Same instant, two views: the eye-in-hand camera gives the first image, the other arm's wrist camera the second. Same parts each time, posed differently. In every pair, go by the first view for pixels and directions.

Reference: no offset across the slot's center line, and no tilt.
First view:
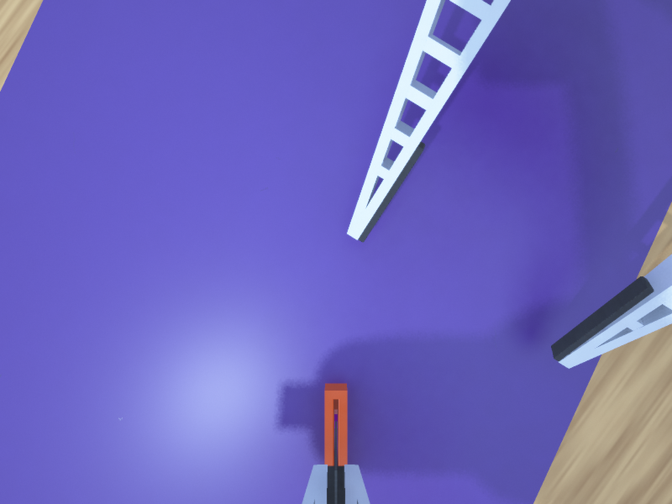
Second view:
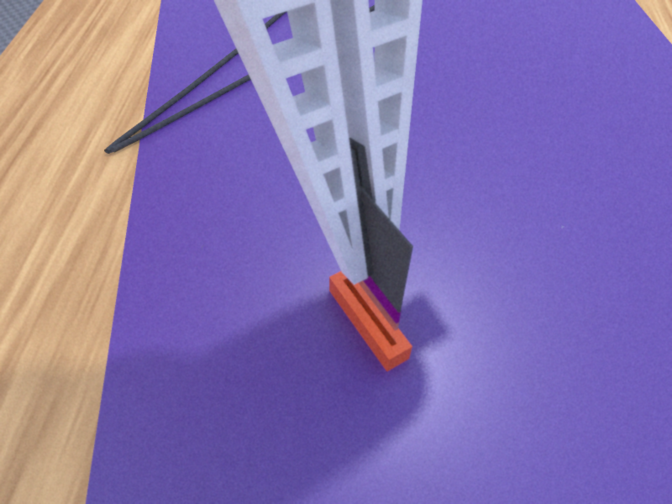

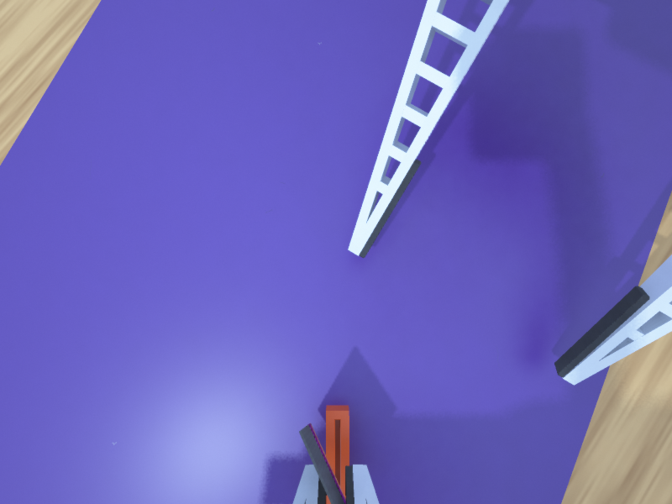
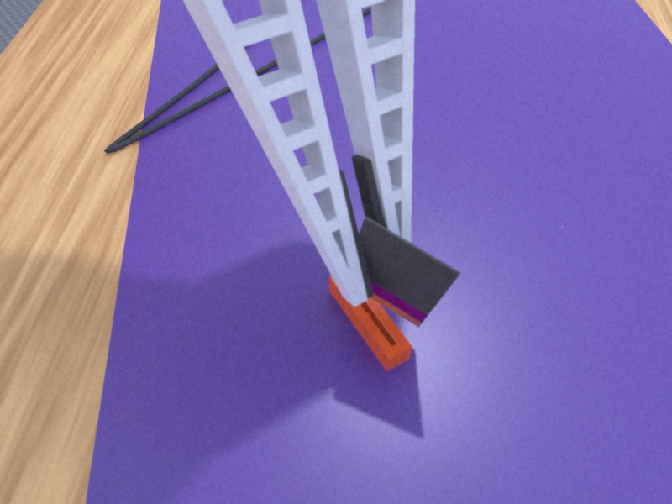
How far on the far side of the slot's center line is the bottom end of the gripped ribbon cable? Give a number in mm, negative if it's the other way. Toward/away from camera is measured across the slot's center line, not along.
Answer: -1
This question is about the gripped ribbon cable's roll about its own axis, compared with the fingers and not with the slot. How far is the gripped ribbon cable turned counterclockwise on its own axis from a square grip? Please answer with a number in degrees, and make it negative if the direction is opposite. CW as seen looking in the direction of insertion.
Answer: 28
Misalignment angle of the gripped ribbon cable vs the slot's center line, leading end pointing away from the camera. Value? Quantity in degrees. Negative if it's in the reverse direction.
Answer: 12
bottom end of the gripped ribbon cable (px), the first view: (326, 461)
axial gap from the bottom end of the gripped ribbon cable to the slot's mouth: 3 mm

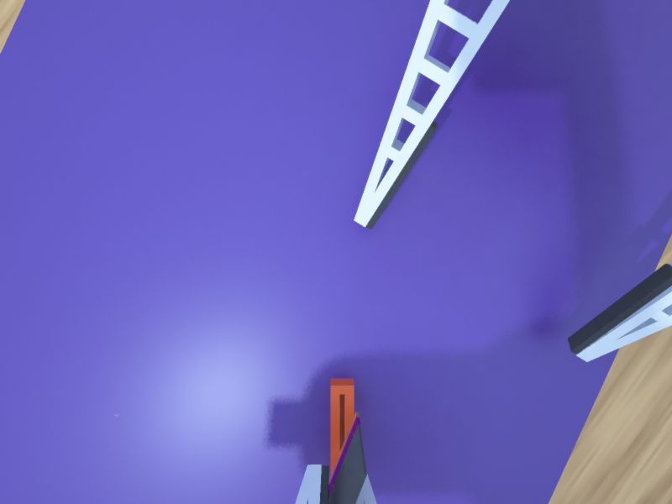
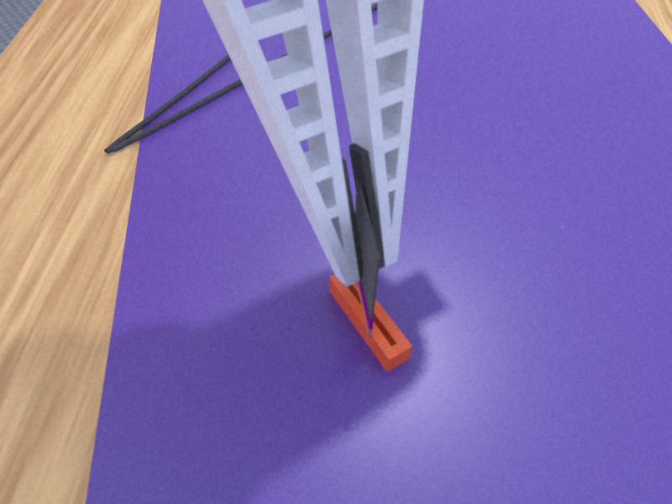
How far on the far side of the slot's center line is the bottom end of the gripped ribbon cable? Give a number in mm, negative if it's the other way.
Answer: 4
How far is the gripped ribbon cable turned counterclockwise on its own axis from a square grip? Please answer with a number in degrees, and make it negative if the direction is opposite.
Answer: -22
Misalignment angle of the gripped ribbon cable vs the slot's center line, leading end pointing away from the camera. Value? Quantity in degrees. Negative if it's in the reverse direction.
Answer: 0
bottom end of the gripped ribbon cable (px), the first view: (342, 448)
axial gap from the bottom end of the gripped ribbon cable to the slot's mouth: 2 mm
